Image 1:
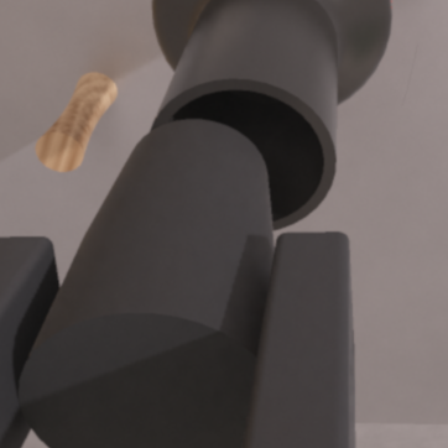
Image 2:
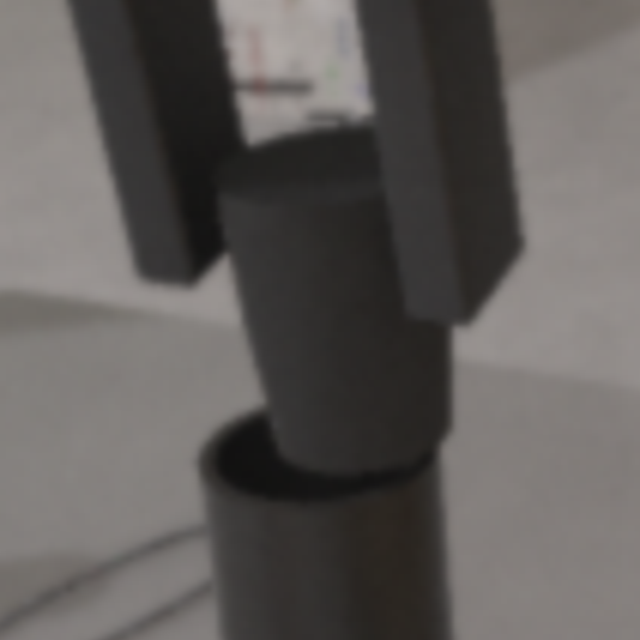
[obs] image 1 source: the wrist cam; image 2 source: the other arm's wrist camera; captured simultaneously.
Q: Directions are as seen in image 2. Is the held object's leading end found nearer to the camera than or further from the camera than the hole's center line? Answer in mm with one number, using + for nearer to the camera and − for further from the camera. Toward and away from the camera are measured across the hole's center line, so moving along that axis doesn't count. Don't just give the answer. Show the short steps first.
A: Image 2: leading end at (366, 431), hole at (320, 449)
Image 1: leading end at (197, 177), hole at (241, 160)
Let g be the gap along the axis, d the offset away from image 2's camera, and s the offset to the right in image 2
s ≈ 5.8 mm
In image 2 it looks 1.6 mm out along the axis: 0.87 g + 0.48 d - 0.01 s = 1.6
In image 1 it looks -6.1 mm across the axis (right is positive): 0.71 d - 0.7 s = -6.1
Solving: g = 3.5 mm, d = -2.9 mm
So: 2.9
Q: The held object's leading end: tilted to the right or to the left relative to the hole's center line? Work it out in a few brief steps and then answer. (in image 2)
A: Leading end at (366, 431)
30 mm back along its center line: (336, 211)
If it were straight, that would be at (347, 213)
The difference has a component of 10.4 px to the left
At about 8.49 px/mm, that's 10.4 / 8.49 = 1.2 mm
Its rear end leans asin(1.2 / 30) = 2° that way, so its leading end points to the right
So: right
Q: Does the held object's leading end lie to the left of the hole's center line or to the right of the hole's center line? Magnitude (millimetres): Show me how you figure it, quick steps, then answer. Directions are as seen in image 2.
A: Leading end at (366, 431), hole at (320, 449)
Gap along the axis ≈ 3.4 mm
Pushed straight in, it lands at (368, 454)
Its miss has a component of 46.9 px to the right
Scale that way ≈ 8.08 px/mm
Offset = 46.9 / 8.08 = 5.8 mm
So: right, 5.8 mm
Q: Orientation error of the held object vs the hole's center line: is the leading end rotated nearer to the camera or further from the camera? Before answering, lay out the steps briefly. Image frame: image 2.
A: If it were straight, the held object would be seen about 61° from end-on
It's seen about 63° from end-on
Its rear end leans 63 - 61 = 2° further from the camera, so its leading end points nearer to the camera
So: nearer
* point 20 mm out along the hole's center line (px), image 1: (220, 257)
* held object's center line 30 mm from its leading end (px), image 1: (160, 351)
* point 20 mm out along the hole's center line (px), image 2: (306, 308)
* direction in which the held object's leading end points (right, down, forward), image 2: [0.03, 0.92, 0.39]
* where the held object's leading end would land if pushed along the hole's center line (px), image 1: (201, 163)
